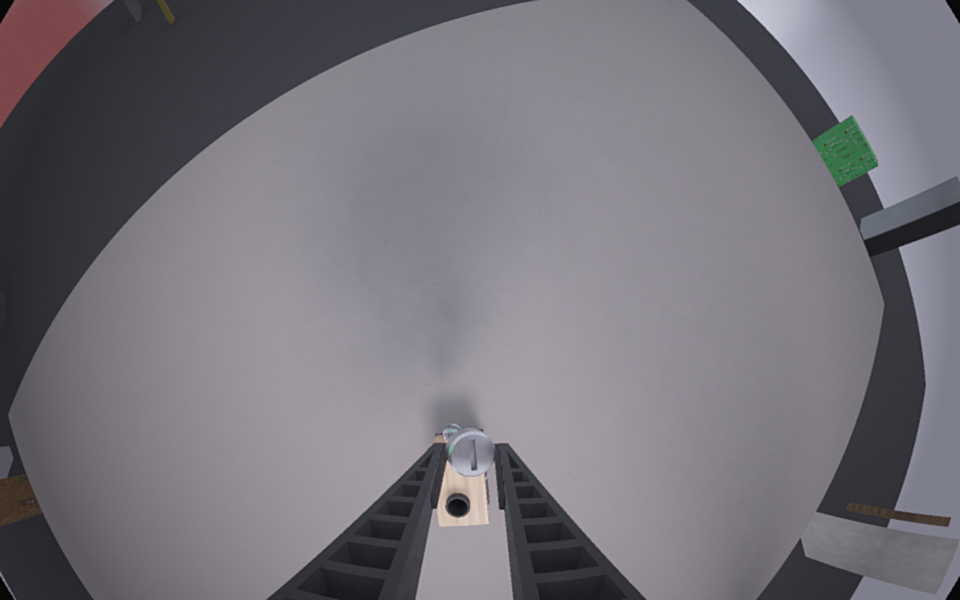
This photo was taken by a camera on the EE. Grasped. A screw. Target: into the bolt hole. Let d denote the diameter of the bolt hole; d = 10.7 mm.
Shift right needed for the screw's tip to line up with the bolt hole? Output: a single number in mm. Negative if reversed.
11
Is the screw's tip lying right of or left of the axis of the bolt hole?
Left
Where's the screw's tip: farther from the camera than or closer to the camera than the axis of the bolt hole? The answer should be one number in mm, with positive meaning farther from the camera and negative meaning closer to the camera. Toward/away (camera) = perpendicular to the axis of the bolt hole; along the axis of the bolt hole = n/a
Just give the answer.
-41
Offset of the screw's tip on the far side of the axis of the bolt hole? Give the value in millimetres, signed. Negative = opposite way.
-41
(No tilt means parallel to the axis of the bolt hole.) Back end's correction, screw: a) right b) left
b
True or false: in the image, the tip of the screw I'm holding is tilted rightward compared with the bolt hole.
False
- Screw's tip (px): [452, 433]
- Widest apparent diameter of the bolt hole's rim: 21 px
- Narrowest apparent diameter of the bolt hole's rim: 17 px
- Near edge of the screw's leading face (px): [454, 424]
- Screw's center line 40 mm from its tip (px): [472, 454]
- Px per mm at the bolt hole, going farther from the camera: 1.6
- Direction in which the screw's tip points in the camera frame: [-0.27, 0.16, 0.95]
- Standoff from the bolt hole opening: 1 mm
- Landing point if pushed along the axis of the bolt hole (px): [452, 432]
